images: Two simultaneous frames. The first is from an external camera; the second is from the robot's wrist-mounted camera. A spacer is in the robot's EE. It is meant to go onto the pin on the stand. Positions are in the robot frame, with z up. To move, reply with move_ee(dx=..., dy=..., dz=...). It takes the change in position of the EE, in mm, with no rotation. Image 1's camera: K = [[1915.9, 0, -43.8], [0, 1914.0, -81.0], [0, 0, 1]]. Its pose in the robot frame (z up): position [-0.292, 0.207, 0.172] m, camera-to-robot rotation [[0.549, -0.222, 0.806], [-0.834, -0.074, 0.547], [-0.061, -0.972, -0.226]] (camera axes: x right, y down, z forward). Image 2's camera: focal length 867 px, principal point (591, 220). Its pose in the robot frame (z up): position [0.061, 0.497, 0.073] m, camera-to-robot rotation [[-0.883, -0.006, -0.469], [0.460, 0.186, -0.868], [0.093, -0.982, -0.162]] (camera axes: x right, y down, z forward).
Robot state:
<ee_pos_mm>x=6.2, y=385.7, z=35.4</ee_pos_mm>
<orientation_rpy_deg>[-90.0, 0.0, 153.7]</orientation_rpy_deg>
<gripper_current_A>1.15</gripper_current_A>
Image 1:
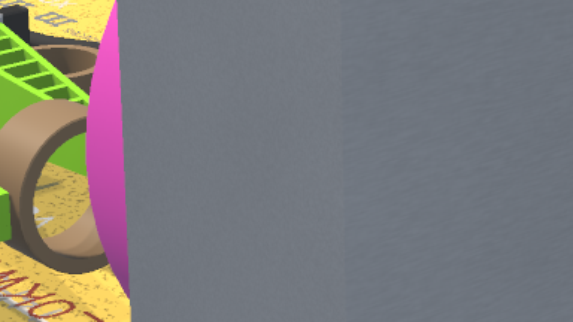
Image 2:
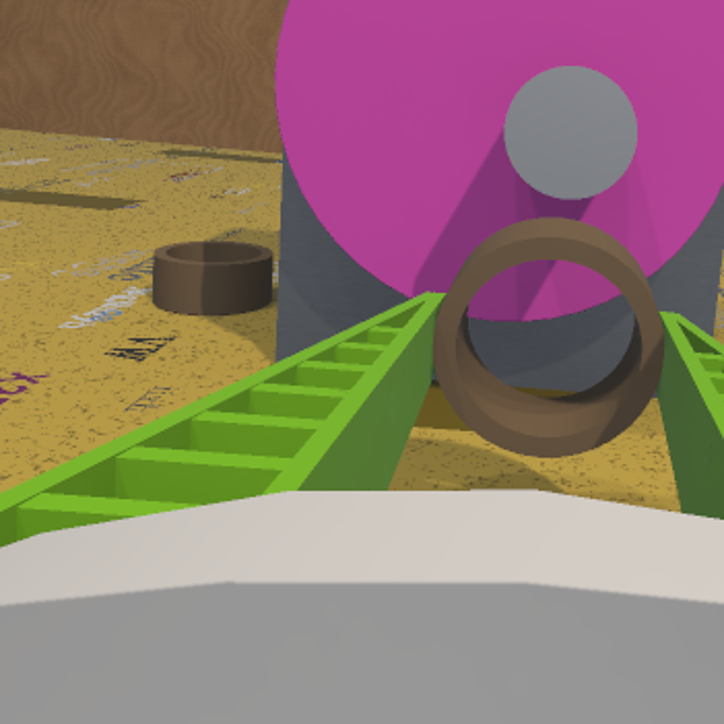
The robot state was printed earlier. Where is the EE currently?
x=6.2, y=385.7, z=35.4

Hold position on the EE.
move_ee(dx=0.0, dy=0.0, dz=0.0)
